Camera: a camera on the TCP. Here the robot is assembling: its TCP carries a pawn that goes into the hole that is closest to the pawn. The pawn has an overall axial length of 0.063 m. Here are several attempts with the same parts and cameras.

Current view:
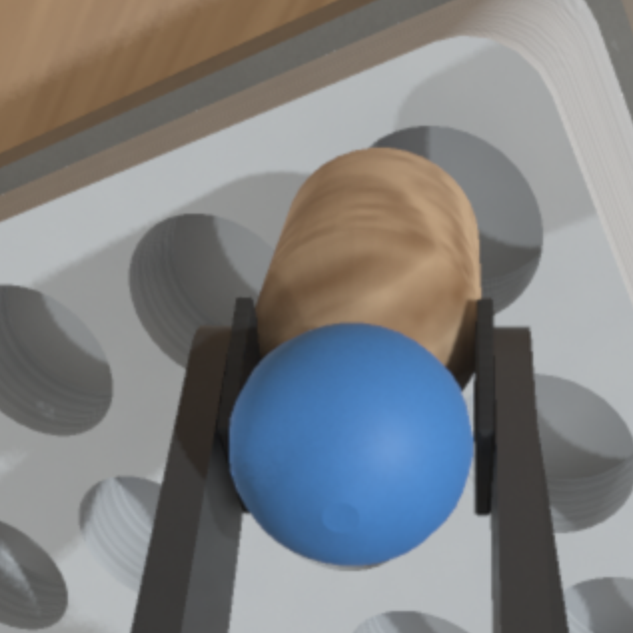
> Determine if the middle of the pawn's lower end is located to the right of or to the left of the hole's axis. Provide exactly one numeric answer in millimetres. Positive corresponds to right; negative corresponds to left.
-4
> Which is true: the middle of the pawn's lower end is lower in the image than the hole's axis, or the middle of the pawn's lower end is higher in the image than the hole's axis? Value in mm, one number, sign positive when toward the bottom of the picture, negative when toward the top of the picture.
-4
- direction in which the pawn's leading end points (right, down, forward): [0.02, -0.53, 0.85]
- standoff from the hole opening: 13 mm

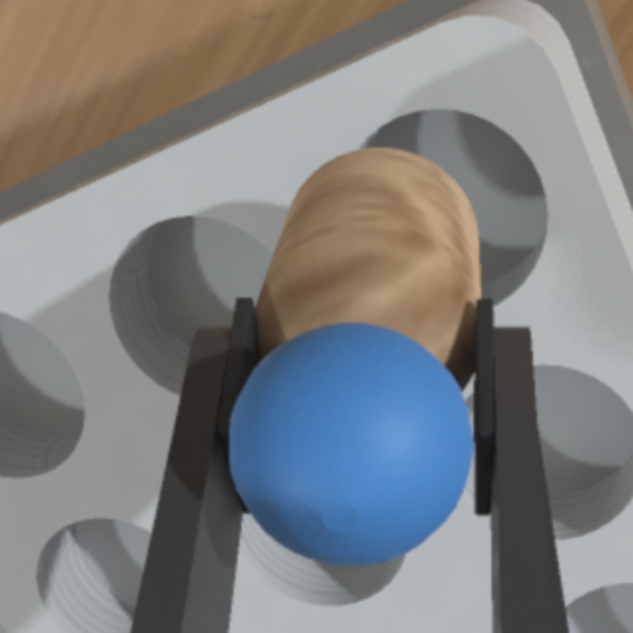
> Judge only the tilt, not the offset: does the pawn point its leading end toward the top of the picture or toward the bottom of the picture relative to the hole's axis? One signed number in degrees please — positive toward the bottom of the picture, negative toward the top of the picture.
-7
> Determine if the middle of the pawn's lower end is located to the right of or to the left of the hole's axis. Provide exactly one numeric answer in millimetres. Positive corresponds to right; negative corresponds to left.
-6
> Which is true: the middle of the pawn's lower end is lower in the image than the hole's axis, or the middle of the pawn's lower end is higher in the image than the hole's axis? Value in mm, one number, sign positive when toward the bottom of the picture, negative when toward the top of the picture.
0
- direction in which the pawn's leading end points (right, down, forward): [0.02, -0.53, 0.85]
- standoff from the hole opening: 14 mm

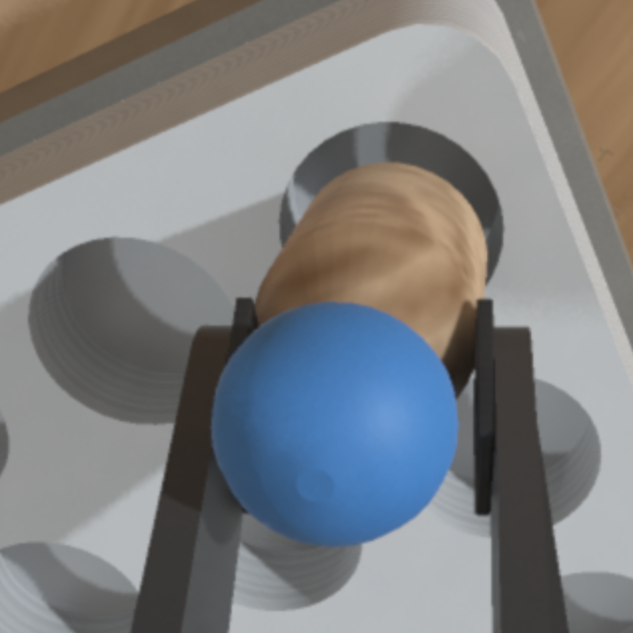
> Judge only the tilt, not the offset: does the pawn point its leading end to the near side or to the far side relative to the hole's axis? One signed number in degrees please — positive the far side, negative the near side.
+5
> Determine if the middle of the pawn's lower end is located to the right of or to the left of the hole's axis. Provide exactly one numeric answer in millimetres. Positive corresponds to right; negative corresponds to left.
0
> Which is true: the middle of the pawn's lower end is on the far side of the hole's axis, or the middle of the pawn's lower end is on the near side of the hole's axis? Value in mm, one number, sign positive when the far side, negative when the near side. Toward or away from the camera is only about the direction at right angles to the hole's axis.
+2
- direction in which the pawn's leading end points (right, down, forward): [0.07, -0.44, 0.89]
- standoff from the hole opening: 3 mm

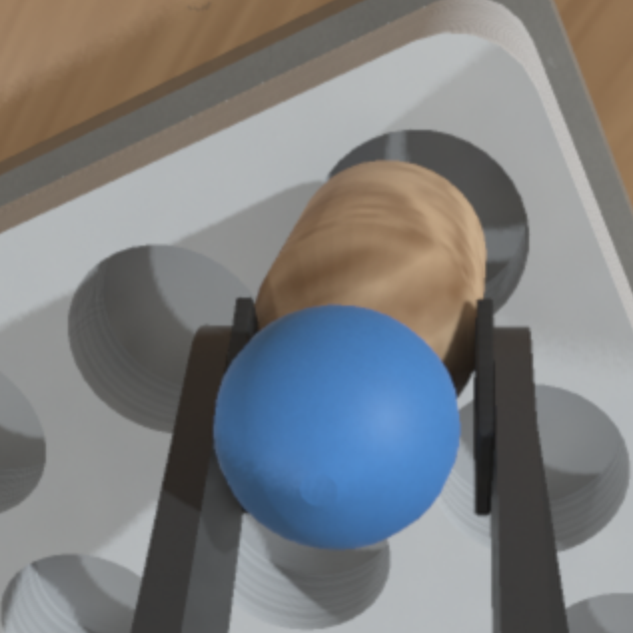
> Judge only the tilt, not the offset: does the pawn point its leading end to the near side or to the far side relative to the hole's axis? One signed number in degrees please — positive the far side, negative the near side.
0
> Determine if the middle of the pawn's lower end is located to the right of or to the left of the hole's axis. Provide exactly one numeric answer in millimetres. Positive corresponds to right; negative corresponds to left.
-3
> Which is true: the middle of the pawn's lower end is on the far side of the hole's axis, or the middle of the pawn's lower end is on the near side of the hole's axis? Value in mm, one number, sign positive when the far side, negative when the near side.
+1
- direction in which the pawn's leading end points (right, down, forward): [0.06, -0.46, 0.89]
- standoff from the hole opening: 6 mm

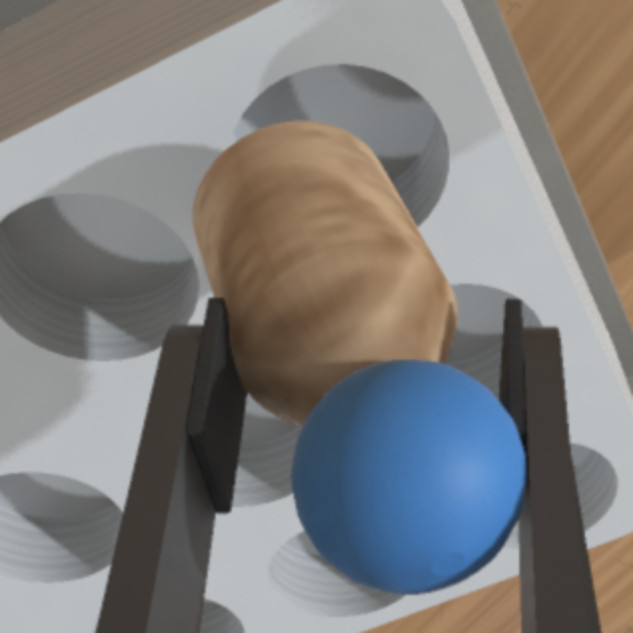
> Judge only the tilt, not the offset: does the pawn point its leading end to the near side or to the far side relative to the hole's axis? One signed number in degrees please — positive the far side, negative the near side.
0
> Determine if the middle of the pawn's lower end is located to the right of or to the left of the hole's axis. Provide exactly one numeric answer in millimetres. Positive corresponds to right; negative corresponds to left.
-7
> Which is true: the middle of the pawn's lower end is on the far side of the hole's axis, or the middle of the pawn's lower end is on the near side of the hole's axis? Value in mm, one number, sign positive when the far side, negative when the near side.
-1
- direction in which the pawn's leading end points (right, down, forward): [-0.33, -0.66, 0.68]
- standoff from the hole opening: 12 mm

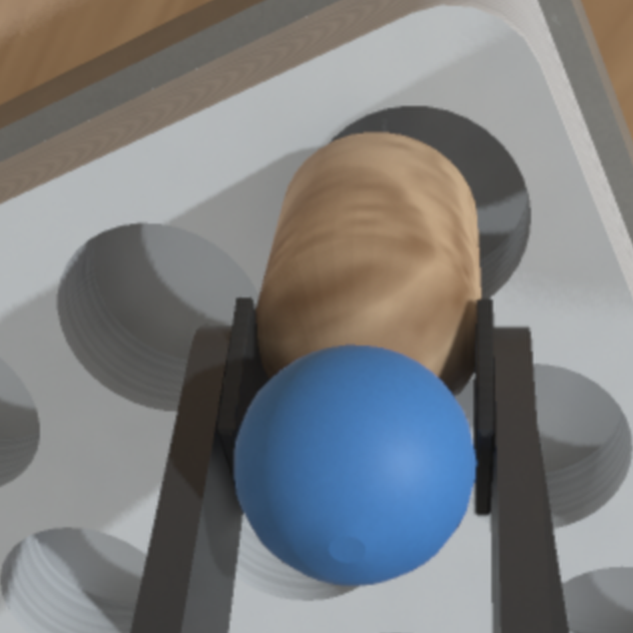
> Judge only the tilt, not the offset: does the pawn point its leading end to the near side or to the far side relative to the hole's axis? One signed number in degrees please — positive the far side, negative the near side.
-5
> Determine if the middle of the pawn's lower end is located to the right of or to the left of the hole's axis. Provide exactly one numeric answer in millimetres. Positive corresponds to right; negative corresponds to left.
-5
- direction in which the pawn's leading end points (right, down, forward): [0.01, -0.61, 0.79]
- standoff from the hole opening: 3 mm

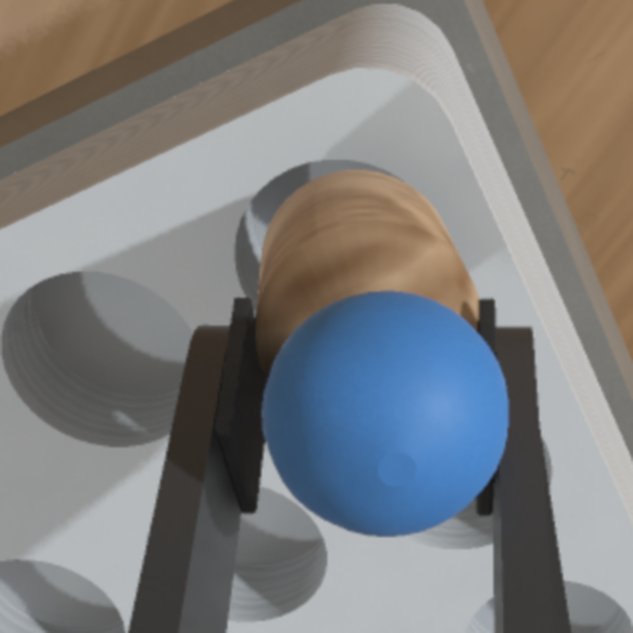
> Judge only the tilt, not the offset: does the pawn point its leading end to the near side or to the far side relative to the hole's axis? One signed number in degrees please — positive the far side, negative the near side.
+9
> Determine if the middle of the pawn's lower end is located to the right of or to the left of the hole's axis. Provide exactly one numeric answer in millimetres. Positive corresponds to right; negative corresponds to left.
+2
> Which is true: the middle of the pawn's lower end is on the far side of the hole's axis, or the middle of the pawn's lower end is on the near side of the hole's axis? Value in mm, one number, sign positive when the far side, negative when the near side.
-4
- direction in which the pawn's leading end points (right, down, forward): [-0.12, -0.41, 0.91]
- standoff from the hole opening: 8 mm

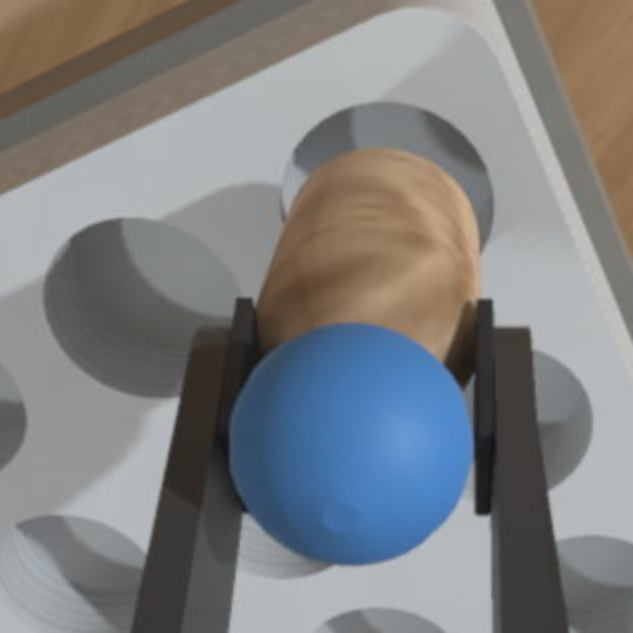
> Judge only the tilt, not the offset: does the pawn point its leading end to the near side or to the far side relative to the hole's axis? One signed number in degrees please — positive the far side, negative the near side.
0
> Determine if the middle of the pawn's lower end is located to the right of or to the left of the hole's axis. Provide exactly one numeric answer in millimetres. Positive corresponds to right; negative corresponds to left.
0
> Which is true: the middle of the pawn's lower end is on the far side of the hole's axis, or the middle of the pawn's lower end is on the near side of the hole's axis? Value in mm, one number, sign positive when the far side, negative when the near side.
0
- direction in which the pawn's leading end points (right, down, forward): [0.02, -0.53, 0.85]
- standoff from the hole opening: 12 mm
